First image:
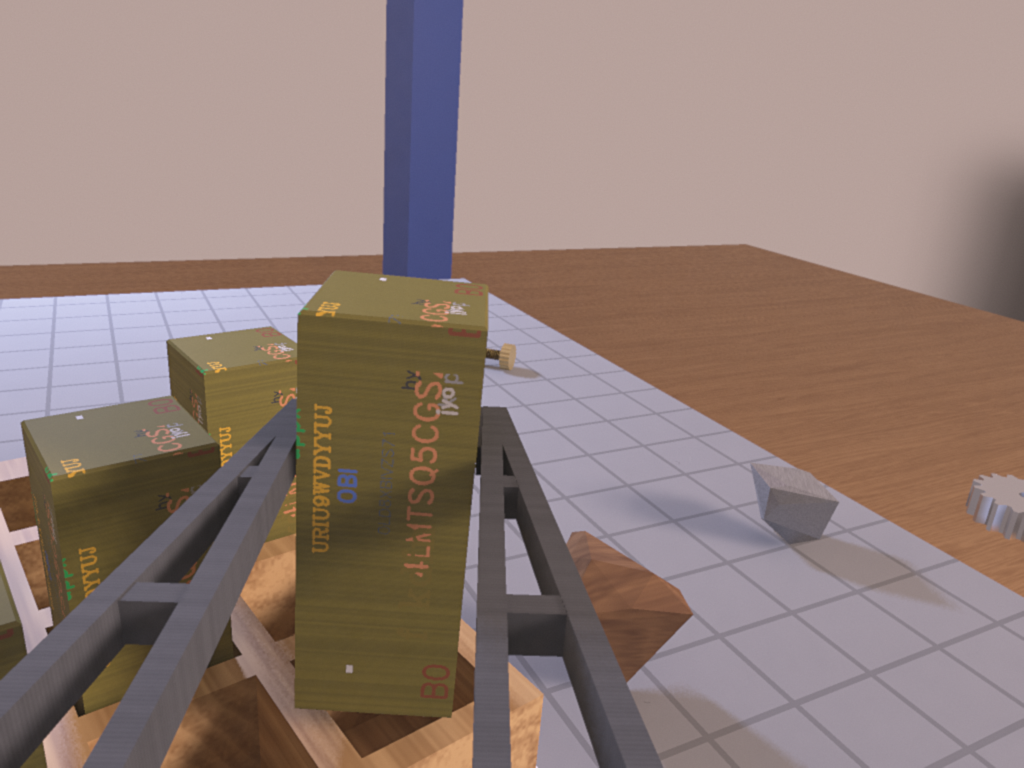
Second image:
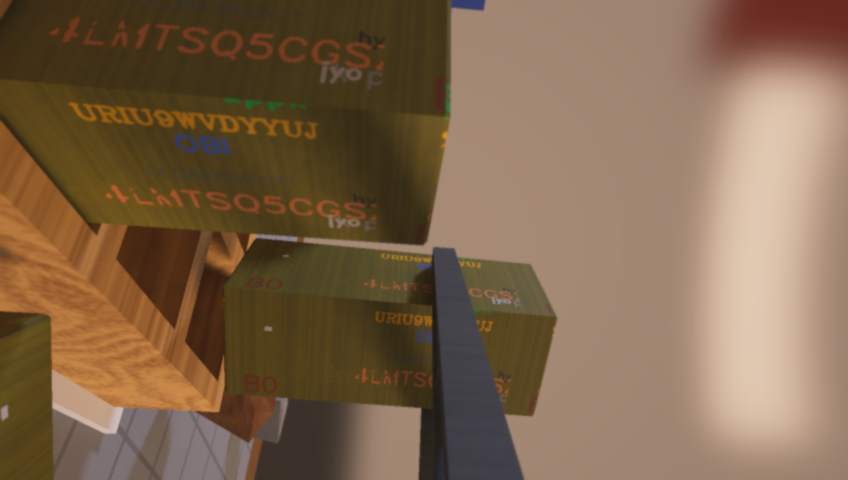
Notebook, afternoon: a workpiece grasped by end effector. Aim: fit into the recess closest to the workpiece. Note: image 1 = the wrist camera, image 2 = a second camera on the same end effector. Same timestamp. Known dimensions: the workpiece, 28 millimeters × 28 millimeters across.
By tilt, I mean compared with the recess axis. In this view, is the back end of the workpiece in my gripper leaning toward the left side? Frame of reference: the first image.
No
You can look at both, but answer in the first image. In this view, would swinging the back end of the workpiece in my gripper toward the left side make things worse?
No
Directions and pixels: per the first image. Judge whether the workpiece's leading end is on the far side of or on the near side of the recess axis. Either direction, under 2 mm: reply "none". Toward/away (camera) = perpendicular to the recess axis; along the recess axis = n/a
near side
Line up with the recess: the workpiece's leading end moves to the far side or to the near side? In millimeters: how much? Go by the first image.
4.5 mm to the far side
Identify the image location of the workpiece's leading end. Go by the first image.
x=383, y=662
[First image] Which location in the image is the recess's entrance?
x=392, y=675
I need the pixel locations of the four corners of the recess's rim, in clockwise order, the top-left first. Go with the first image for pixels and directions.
x=289, y=661, x=416, y=610, x=497, y=689, x=361, y=758
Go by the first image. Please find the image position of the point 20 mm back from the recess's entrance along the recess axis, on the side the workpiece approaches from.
x=394, y=593
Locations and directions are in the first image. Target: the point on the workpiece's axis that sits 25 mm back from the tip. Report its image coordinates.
x=389, y=552
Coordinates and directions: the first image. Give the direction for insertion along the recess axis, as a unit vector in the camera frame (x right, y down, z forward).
[-0.07, 0.93, 0.35]
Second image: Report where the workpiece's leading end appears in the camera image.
x=240, y=311
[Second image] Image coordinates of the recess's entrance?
x=216, y=304
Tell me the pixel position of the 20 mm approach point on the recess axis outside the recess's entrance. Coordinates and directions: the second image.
x=296, y=309
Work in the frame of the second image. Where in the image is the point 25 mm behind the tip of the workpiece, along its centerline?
x=341, y=319
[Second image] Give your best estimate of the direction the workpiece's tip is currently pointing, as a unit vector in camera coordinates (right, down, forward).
[-0.99, -0.10, -0.08]
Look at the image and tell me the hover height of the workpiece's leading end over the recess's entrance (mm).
7.1
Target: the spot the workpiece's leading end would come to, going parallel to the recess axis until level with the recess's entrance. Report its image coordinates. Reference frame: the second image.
x=210, y=309
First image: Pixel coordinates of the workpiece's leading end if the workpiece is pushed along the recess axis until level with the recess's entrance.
x=382, y=691
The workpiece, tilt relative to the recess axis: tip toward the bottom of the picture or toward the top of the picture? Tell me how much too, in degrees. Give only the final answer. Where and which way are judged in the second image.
1° up
